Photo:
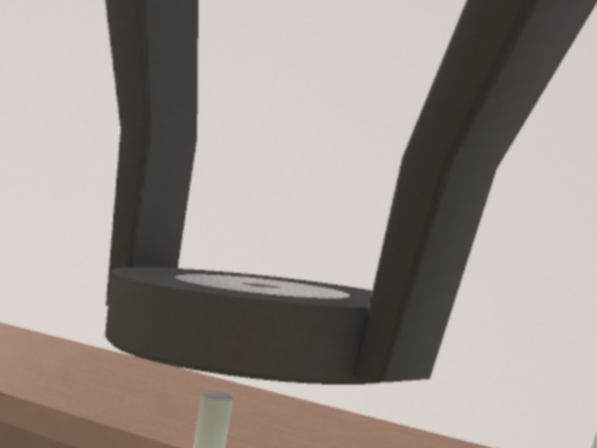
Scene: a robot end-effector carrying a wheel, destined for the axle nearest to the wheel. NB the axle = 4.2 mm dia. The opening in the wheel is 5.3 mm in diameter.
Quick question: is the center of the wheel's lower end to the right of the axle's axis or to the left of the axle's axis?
Right
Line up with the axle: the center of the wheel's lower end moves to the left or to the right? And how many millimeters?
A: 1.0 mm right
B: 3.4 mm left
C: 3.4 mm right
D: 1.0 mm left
B
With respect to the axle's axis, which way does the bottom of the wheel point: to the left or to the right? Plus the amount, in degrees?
1° right
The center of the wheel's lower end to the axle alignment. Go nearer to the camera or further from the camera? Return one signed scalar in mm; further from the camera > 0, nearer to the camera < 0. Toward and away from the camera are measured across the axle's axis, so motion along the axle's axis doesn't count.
-1.0
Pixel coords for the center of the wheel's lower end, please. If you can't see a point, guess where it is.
[250, 355]
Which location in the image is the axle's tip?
[217, 393]
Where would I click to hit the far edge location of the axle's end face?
[218, 391]
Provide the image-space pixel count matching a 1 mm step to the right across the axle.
7.6
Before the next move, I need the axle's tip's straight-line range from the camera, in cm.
14.5 cm
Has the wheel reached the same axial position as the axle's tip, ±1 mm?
No
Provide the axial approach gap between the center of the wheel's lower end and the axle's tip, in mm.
5.5
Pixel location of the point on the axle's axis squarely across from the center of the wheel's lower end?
[224, 353]
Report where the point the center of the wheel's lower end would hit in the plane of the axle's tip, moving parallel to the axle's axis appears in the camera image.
[243, 396]
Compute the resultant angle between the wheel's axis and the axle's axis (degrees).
2
